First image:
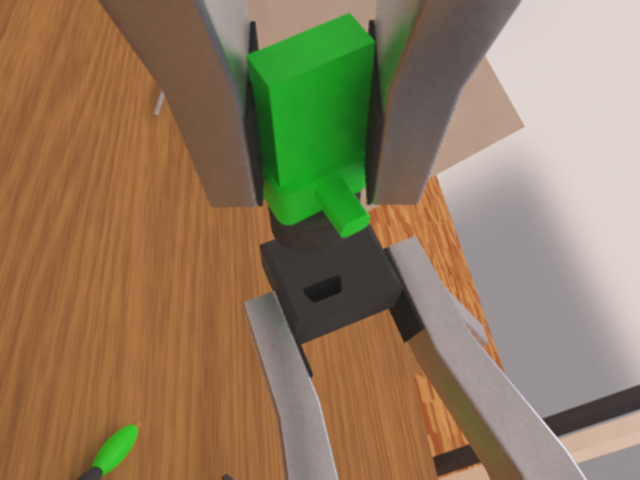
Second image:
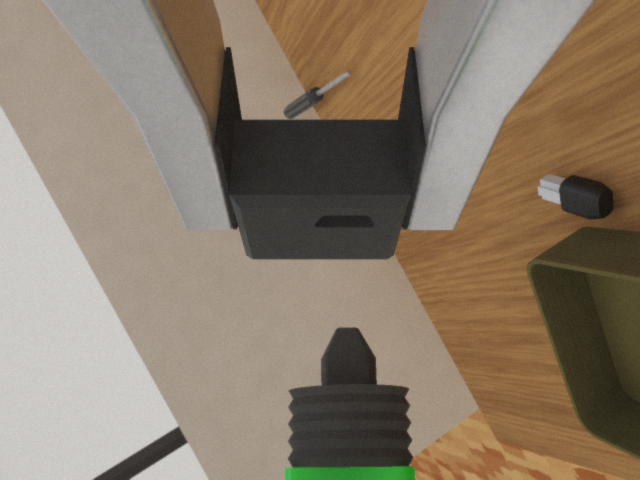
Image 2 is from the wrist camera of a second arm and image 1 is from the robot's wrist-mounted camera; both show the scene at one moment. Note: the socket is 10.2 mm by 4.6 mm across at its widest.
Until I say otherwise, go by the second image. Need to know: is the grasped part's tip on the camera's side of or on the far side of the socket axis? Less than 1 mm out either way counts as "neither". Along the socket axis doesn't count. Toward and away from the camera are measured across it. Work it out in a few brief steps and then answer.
The second image: tip at [346, 328], socket at [345, 221]
The first image: tip at [315, 240], socket at [324, 289]
Let g be the gap along the axis, d the offset away from the second image's camera, and s the offset to the right in the second image
s ≈ 0.0 mm
In the second image it looks 17.6 mm out along the axis: 0.9 g + 0.44 d = 17.6
In the first image it looks 10.6 mm out along the axis: 0.35 g + 0.79 d - 0.5 s = 10.6
Solving: g = 16.6 mm, d = 6.1 mm
=> far side

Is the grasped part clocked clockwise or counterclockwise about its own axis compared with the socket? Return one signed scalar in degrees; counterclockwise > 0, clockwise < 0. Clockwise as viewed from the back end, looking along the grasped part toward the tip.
7

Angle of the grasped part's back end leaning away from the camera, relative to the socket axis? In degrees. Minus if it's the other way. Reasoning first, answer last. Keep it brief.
If it were straight, the grasped part would be seen about 74° from end-on
It's seen about 78° from end-on
Its back end leans 78 - 74 = 4° away from the camera, so its tip points towards the camera
=> 4
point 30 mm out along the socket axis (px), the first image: [330, 237]
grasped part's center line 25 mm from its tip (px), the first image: [314, 176]
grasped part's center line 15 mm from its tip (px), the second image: [349, 422]
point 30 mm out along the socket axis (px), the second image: [348, 404]
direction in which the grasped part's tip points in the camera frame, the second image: [-0.01, -0.94, 0.34]
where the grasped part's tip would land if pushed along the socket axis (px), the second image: [345, 236]
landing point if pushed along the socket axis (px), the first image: [313, 268]
